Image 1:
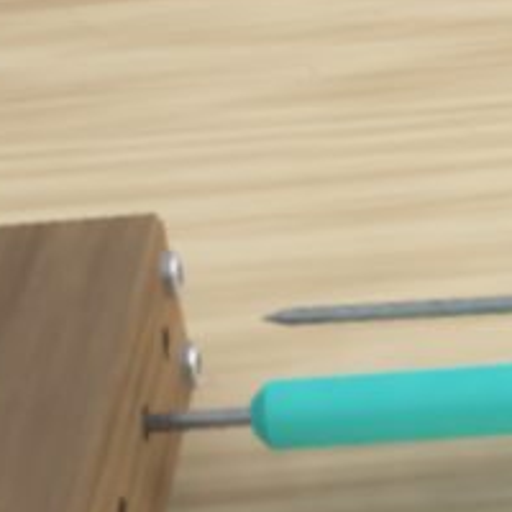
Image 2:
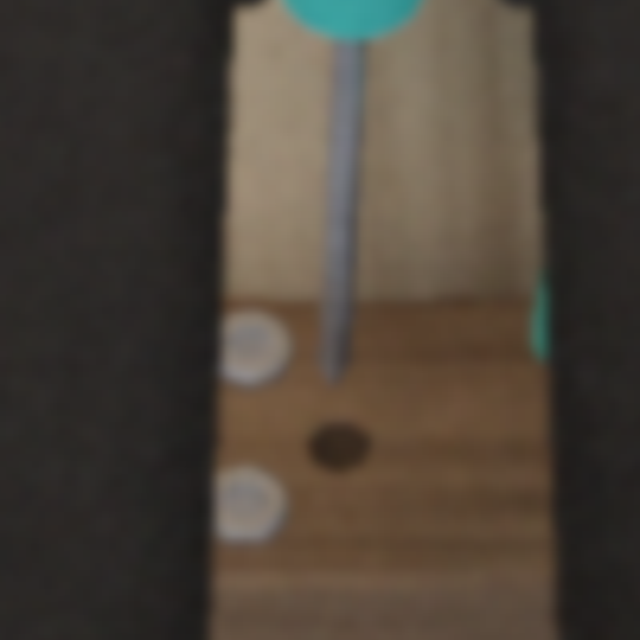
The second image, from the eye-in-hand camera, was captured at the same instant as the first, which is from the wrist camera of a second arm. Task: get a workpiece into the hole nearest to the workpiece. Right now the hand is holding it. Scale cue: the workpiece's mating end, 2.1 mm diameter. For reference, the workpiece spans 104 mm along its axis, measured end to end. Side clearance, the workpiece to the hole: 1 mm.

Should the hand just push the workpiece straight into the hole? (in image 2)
Not yet. Swing the workpiece's rear end 2° left, pivoting on its leading end. Move the workpiece 2 mm away from the camera. Then push it straight in.
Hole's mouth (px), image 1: [166, 342]
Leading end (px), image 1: [260, 318]
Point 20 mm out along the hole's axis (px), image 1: [334, 330]
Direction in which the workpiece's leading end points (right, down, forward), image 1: [-0.99, 0.04, 0.12]
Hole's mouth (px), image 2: [338, 444]
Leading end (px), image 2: [333, 385]
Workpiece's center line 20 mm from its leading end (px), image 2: [341, 213]
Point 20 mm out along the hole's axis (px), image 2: [334, 287]
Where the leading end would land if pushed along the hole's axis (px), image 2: [335, 471]
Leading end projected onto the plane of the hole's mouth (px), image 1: [163, 325]

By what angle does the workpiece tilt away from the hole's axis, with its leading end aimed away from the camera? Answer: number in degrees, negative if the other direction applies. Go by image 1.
2
